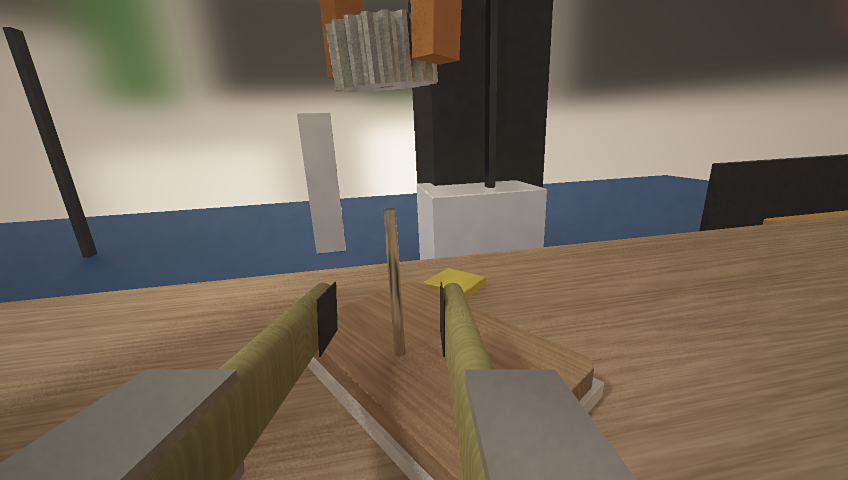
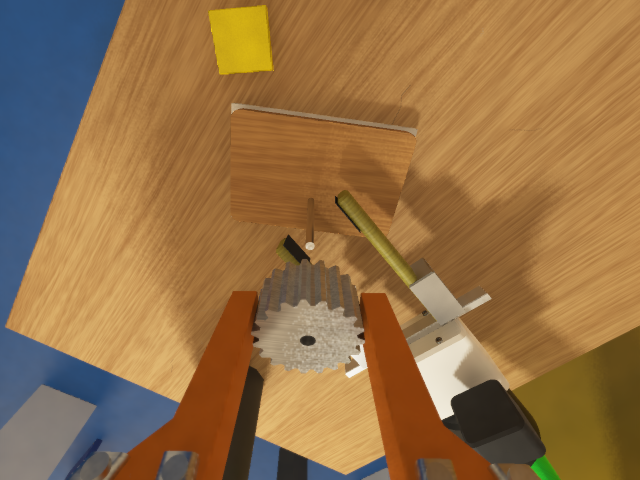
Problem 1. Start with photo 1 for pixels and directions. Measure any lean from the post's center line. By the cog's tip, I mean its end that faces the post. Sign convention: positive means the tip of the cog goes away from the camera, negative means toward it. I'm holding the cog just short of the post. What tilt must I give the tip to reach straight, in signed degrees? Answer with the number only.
-3
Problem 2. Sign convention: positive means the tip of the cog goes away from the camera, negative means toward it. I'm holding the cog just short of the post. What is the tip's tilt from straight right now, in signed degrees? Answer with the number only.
3
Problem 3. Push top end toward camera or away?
away
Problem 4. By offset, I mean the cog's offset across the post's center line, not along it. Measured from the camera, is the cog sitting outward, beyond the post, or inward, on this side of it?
Outward
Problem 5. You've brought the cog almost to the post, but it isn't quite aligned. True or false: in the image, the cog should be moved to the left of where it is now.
True
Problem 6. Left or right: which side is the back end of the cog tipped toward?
Left
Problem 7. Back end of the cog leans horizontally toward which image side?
Left
